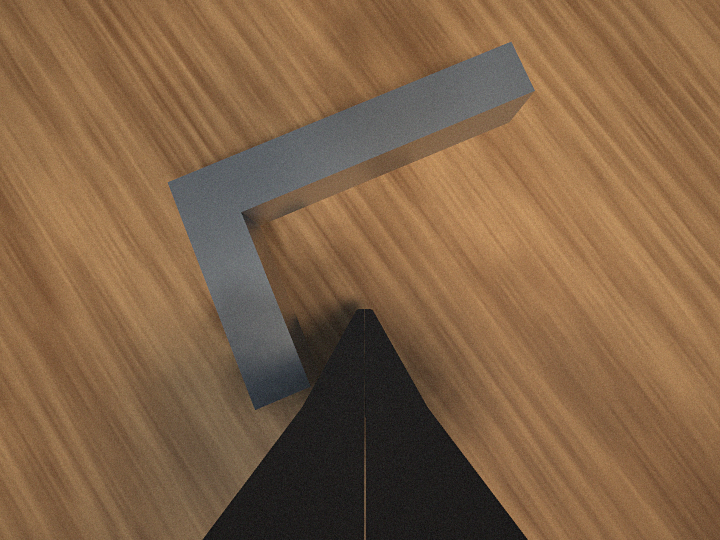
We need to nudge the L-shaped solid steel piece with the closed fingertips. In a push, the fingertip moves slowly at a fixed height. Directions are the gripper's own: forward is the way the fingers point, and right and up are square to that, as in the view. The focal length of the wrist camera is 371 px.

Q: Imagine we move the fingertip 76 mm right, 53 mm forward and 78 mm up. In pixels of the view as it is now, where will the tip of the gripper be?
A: [574, 50]

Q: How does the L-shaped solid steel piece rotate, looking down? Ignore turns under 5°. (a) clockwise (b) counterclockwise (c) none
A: c

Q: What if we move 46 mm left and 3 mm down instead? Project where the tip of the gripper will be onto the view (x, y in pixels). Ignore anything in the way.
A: [232, 321]

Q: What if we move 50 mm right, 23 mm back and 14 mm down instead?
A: [528, 396]

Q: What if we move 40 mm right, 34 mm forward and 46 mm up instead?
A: [474, 153]
